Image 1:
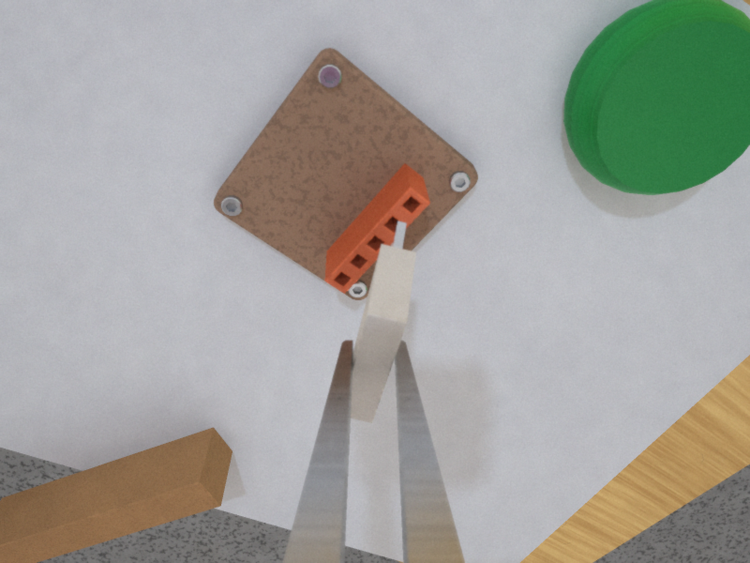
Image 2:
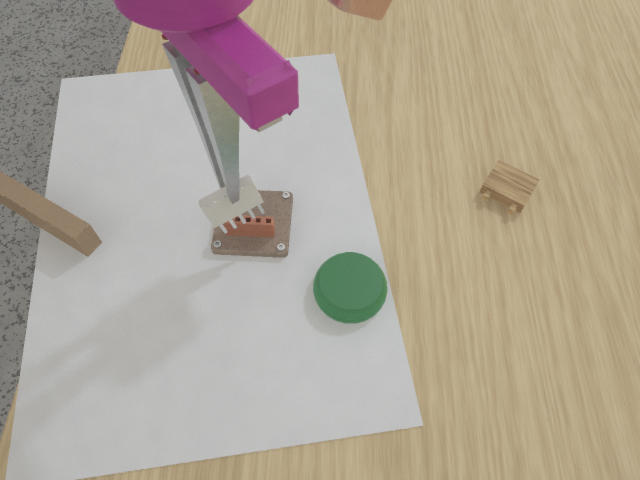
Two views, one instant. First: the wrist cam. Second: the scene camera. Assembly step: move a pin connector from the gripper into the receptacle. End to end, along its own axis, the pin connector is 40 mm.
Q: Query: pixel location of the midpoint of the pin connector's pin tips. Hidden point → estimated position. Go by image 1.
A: [389, 267]

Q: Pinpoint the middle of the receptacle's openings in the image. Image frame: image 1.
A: [375, 244]

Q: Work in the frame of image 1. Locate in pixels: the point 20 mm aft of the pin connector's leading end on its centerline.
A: [380, 316]

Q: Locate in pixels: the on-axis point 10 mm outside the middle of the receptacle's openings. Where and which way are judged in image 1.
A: [377, 261]

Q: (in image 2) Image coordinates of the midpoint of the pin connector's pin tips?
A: [244, 222]

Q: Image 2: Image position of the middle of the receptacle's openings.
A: [247, 219]

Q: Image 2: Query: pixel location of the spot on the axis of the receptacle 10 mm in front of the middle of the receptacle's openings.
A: [246, 212]

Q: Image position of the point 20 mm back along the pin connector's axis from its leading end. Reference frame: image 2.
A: [235, 207]

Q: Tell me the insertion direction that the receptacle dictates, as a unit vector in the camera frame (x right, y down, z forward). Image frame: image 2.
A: [-0.01, 0.51, 0.86]

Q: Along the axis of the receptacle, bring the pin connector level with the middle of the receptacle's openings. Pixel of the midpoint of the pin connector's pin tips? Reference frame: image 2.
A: [245, 225]

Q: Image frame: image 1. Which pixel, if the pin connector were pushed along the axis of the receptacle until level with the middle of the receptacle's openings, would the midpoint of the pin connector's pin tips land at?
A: [388, 258]

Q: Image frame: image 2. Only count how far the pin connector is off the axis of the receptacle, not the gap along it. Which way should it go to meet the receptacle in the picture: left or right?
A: Right

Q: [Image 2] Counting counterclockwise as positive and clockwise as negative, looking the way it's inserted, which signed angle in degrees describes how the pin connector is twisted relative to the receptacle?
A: 28°

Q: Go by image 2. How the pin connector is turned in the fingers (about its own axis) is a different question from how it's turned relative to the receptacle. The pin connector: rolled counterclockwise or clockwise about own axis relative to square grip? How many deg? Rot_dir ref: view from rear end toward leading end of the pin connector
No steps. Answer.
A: 11 deg clockwise

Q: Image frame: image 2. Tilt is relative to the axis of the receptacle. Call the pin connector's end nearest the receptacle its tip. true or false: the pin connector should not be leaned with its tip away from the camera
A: false

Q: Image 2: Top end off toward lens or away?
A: away

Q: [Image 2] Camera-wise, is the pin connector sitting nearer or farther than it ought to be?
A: nearer

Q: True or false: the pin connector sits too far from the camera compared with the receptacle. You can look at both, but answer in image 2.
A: False

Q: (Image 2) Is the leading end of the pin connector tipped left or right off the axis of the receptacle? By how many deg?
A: 13 deg right

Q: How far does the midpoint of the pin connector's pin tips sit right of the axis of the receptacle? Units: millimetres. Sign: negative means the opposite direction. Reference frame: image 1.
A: 3

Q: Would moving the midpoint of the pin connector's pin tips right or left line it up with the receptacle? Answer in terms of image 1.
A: Left
